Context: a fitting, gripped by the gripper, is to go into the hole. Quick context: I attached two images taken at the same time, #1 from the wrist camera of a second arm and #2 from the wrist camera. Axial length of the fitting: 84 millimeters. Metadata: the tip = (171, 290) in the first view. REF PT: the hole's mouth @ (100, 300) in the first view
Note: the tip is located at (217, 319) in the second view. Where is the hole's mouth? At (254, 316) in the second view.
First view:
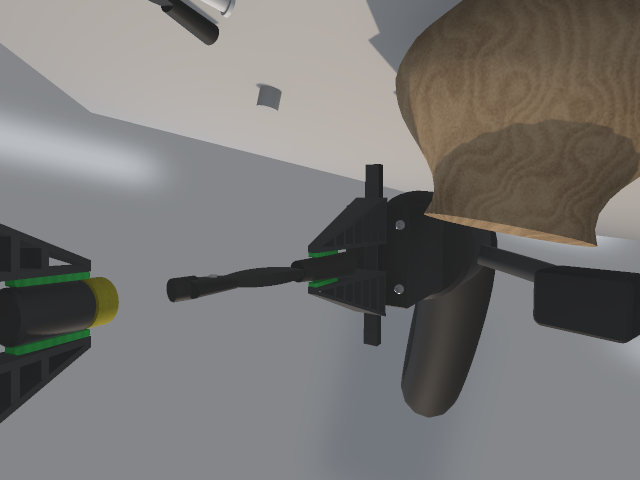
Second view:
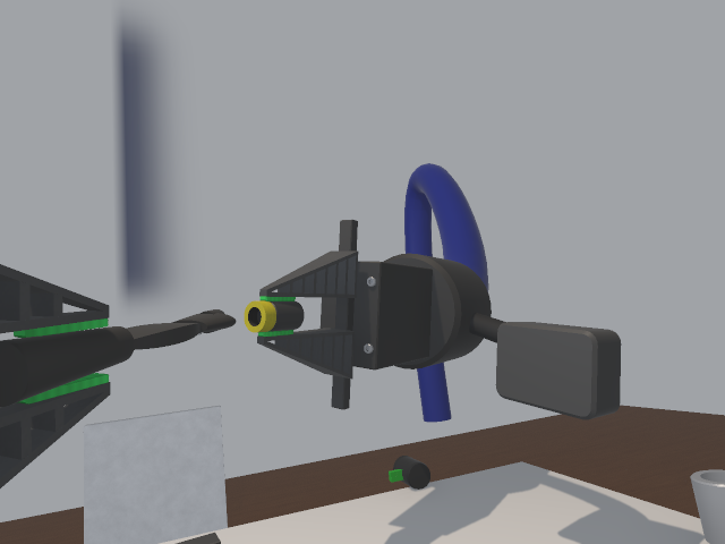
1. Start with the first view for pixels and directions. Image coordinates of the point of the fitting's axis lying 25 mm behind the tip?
(238, 280)
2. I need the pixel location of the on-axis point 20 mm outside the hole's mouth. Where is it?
(154, 290)
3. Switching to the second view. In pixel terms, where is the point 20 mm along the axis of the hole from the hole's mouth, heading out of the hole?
(213, 318)
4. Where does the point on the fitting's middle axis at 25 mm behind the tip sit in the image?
(179, 329)
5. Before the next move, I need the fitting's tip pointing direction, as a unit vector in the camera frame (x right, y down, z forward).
[0.14, 0.00, 0.99]
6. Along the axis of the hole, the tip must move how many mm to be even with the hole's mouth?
22.0 mm
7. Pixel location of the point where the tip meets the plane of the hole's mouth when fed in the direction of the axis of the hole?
(262, 317)
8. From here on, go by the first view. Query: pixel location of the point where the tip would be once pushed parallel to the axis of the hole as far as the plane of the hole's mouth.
(113, 301)
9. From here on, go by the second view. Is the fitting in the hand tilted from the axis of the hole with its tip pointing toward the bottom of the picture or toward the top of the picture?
Up
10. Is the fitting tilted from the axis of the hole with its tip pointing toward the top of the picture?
Yes
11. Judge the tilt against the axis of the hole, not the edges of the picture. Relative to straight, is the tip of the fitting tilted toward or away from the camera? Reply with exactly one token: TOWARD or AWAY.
AWAY
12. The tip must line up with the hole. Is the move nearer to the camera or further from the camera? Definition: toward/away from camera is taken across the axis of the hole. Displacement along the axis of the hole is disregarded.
Further
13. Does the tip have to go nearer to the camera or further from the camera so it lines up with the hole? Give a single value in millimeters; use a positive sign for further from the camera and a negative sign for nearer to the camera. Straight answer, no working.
+4.6
